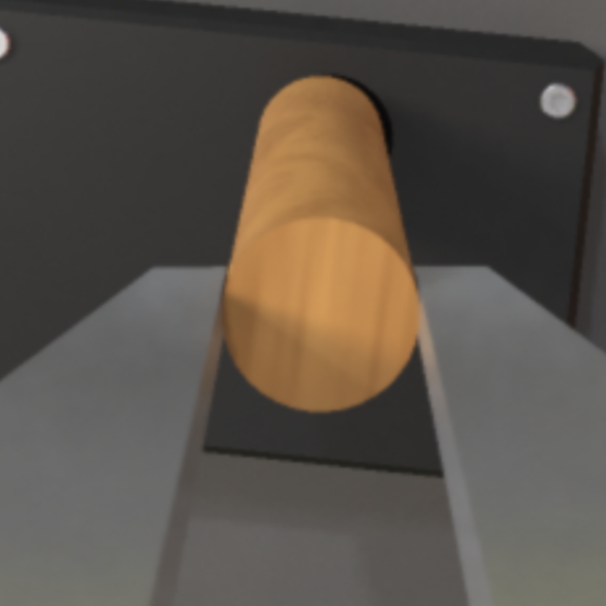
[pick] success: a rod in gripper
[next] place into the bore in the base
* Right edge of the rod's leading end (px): (382, 138)
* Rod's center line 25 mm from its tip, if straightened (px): (313, 169)
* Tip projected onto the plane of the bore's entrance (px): (320, 137)
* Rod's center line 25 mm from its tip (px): (320, 176)
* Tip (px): (320, 138)
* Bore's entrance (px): (329, 137)
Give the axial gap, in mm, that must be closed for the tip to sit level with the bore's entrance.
Can't tell exactly when looking along the axis: roughly 0 to 14 mm. A look from the side would settle it.
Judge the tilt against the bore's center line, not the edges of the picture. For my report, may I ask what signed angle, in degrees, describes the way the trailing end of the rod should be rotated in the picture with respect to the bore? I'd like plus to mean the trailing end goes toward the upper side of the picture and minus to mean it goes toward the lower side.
+1.7°
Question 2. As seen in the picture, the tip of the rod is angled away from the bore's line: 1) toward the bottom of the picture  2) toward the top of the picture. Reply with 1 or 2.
2
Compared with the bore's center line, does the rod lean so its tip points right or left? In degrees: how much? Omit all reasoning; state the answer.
Left, 1.6°
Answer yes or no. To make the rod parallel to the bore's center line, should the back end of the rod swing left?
Yes
